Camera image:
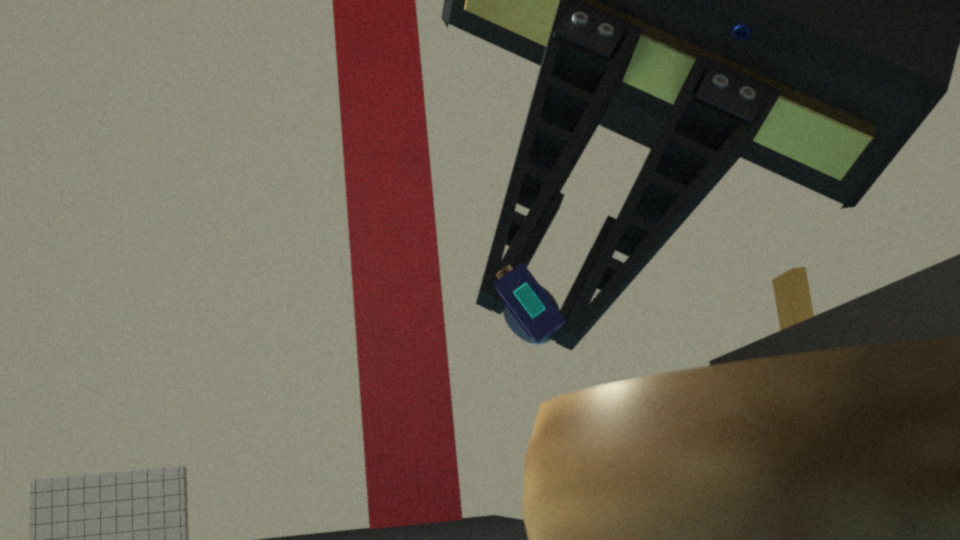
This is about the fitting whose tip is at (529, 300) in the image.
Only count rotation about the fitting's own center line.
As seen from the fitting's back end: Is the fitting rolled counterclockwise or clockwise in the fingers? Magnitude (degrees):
Counterclockwise, 27°
